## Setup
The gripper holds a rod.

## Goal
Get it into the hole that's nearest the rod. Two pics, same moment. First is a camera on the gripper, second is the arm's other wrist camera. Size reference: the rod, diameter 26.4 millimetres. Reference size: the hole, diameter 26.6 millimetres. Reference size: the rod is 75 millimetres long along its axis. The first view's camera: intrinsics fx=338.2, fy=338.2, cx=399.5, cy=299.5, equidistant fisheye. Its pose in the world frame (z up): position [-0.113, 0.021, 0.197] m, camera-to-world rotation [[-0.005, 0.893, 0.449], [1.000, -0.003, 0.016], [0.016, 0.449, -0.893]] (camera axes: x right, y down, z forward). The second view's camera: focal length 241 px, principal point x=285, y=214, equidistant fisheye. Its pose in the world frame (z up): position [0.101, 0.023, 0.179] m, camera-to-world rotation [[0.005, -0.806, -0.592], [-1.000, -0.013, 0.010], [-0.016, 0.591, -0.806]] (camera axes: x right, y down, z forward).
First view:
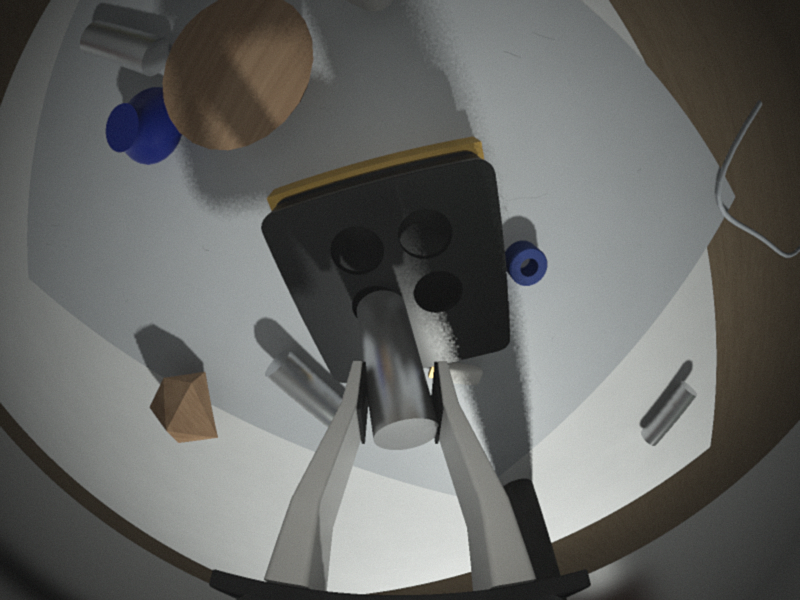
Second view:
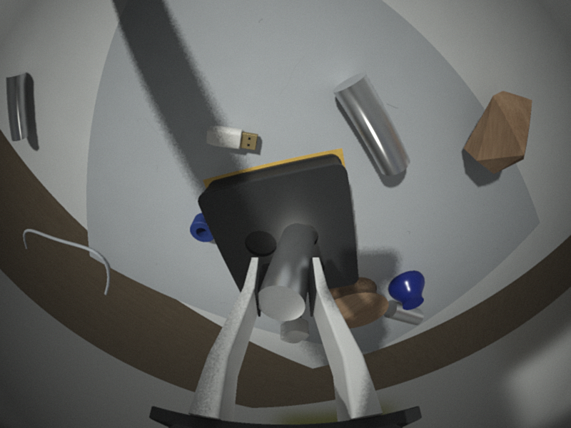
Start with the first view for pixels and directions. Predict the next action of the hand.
Swing the rod's rear end 7° left and 6° towards the camera, pivoting on its tip. Shift the rod 3 mm left. Then push it straight in.
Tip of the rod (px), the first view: x=381, y=309
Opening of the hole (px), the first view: x=376, y=306
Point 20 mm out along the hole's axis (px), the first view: x=375, y=330
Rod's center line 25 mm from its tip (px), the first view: x=387, y=343
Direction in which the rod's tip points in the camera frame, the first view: [-0.17, -0.64, 0.75]
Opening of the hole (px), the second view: x=301, y=237
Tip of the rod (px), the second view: x=298, y=238
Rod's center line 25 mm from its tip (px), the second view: x=293, y=255
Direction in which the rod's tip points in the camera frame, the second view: [0.17, -0.38, 0.91]
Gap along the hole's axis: 2 mm
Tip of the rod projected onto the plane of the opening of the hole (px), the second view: x=298, y=236
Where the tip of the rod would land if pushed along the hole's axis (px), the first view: x=381, y=307

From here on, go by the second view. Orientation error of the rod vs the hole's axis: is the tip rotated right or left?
Right

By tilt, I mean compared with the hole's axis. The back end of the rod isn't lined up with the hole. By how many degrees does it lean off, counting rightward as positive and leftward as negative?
-7°
